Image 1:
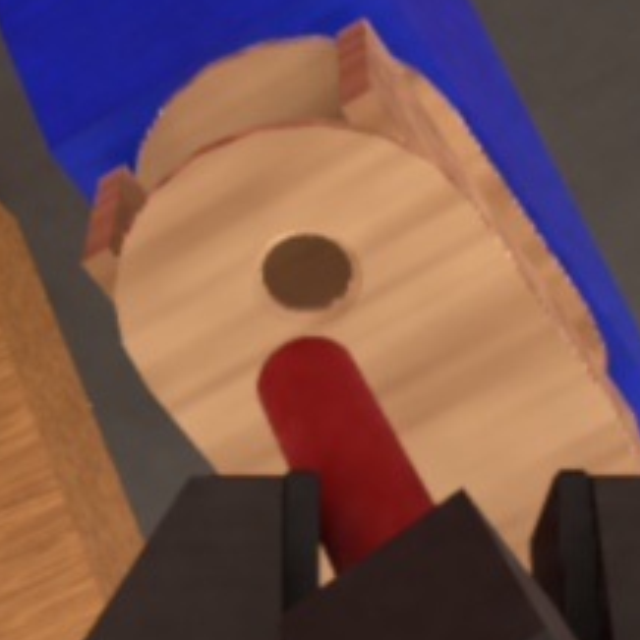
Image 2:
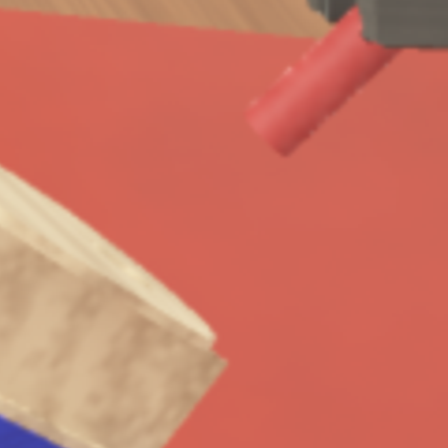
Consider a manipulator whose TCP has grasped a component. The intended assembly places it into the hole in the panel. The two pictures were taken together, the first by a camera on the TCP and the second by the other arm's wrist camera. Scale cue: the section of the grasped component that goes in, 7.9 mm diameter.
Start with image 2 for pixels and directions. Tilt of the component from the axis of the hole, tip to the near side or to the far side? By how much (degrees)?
10° to the far side

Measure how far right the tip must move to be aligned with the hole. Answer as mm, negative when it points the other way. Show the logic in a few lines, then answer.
Tip at [266, 134], hole at [121, 265]
Gap along the axis ≈ 24.1 mm
Pushed straight in, it lands at [148, 284]
Its miss has a component of 33.6 px right
Scale that way ≈ 7.9 px/mm
Offset = 33.6 / 7.9 = 4.3 mm
Answer: -4.3

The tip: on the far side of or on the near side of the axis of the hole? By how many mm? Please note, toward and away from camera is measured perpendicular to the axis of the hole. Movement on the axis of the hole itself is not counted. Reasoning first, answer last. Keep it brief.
Image 2: tip at [266, 134], hole at [121, 265]
Image 1: tip at [307, 382], hole at [306, 278]
Let g be the gap along the axis, d the offset away from image 2's camera, and s the offset to the right in image 2
s ≈ 4.3 mm
In image 2 it looks 24.1 mm out along the axis: 1.0 g + 0.08 d = 24.1
In image 1 it looks 0.0 mm across the axis (right is positive): -0.95 d + 0.3 s = 0.0
Solving: g = 24.0 mm, d = 1.4 mm
Answer: 1.4 mm to the far side

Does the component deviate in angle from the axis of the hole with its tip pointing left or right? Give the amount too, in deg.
9° left
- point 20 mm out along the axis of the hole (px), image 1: [308, 402]
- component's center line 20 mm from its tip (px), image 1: [374, 516]
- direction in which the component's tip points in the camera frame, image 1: [-0.22, -0.40, 0.89]
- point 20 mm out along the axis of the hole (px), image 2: [218, 139]
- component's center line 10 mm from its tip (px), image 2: [323, 80]
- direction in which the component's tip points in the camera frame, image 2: [-0.70, 0.66, 0.27]
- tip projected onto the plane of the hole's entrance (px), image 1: [306, 233]
